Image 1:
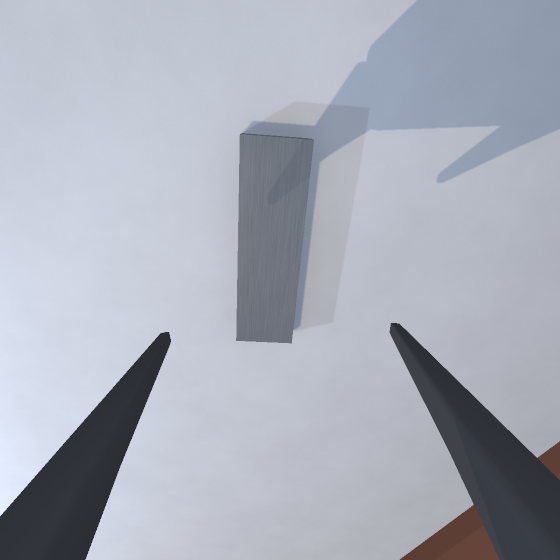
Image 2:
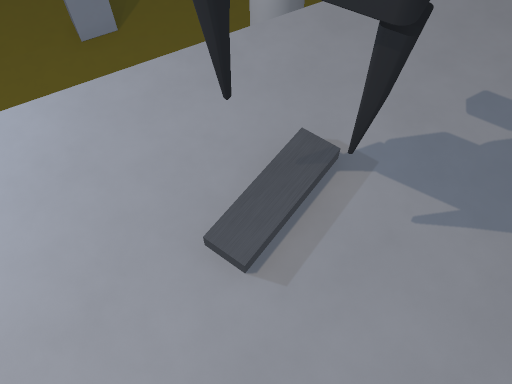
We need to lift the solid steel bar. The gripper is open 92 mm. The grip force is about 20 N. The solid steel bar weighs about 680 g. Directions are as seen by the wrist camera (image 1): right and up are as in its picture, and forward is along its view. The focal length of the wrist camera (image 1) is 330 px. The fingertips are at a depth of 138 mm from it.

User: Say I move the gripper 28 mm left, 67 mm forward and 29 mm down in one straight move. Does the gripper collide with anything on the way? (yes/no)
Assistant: no

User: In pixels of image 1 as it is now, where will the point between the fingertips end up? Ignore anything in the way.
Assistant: (235, 362)

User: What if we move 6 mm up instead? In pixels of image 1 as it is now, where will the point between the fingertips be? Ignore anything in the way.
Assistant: (280, 317)

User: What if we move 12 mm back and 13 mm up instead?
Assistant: (280, 303)

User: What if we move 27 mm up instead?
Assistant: (280, 268)

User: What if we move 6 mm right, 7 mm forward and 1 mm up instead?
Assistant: (293, 327)
